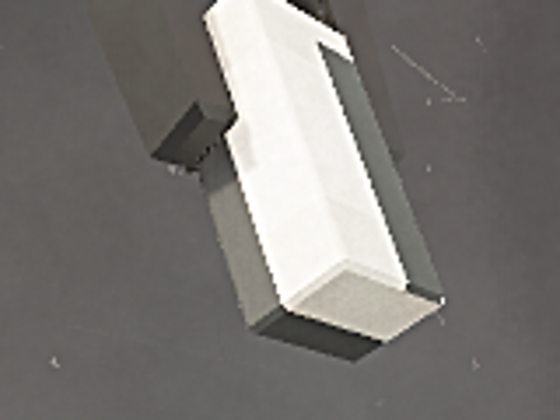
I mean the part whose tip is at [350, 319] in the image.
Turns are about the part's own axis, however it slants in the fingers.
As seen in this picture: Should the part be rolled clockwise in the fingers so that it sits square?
No
